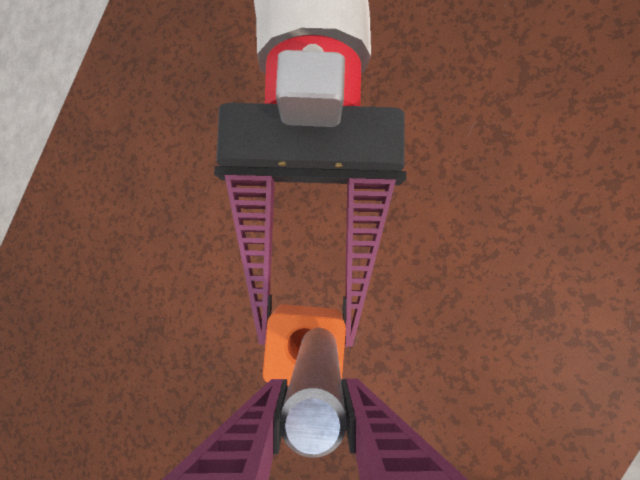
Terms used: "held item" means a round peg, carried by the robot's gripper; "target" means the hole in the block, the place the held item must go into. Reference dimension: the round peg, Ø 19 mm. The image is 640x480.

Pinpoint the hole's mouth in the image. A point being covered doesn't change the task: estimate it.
(304, 346)
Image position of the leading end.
(319, 344)
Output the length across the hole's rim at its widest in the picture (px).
35 px
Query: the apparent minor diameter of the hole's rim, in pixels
34 px
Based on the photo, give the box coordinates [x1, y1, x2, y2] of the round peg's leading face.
[305, 330, 332, 358]
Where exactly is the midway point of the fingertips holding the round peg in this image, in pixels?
(314, 391)
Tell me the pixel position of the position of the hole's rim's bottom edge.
(304, 363)
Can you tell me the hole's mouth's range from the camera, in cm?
20.3 cm
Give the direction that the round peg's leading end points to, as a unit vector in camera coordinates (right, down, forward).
[0.02, 0.06, 1.00]
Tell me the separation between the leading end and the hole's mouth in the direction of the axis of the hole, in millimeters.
9.2 mm
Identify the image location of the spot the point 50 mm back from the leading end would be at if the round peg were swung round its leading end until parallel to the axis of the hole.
(319, 378)
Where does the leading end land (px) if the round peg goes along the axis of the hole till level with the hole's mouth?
(319, 340)
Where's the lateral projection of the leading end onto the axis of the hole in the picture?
(303, 350)
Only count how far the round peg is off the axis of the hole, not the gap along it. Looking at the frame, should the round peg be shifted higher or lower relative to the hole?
Lower
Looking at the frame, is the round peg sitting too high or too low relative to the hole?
Too high
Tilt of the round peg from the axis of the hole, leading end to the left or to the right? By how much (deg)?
Right, 1°
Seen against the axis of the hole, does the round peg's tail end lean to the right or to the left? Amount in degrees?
Left, 1°
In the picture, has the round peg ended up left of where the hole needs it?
No
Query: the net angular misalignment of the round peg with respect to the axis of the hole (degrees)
2°
